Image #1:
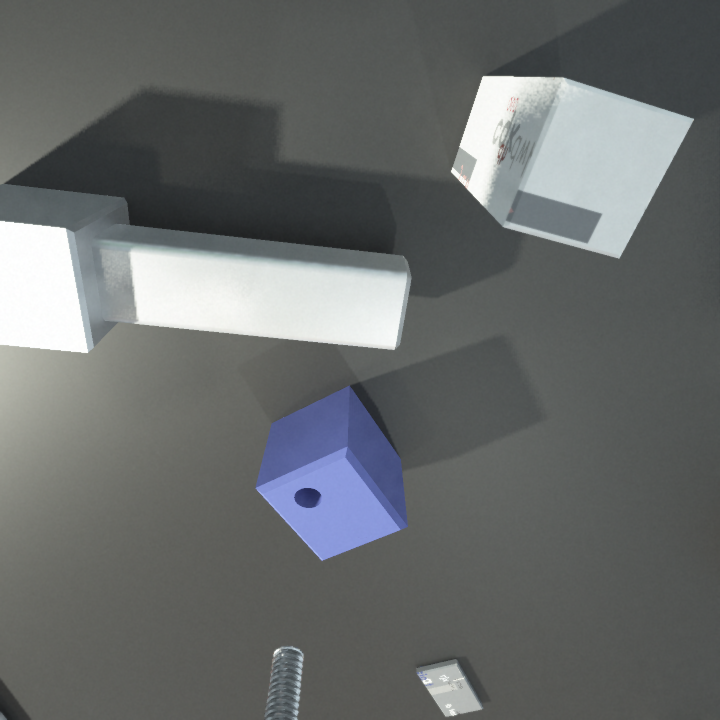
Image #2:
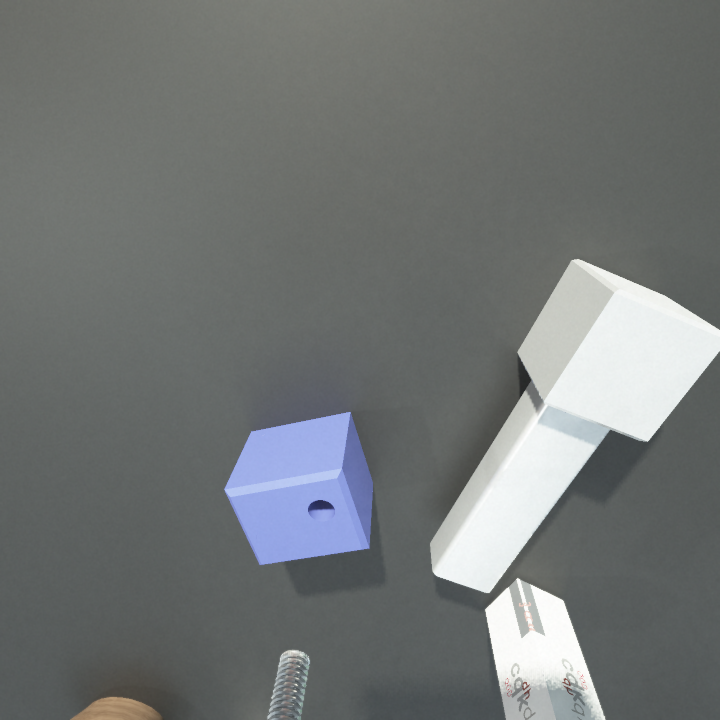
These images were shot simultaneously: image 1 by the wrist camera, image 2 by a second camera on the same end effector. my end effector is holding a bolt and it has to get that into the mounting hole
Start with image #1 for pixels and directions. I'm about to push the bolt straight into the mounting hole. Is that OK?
Yes. It's lined up and straight, so guide it straight in.
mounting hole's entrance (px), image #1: x=308, y=498
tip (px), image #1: x=288, y=653
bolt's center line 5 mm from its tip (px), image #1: x=285, y=681
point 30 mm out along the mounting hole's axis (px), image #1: x=295, y=602
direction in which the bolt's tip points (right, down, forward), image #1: [0.00, -0.50, 0.87]
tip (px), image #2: x=295, y=658
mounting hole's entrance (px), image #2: x=321, y=510
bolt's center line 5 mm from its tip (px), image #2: x=290, y=684
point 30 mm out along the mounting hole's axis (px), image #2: x=303, y=608
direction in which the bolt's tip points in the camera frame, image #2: [0.06, -0.43, 0.90]
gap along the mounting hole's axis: 41 mm
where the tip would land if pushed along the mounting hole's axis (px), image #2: x=322, y=511
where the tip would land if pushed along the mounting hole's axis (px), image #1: x=308, y=497
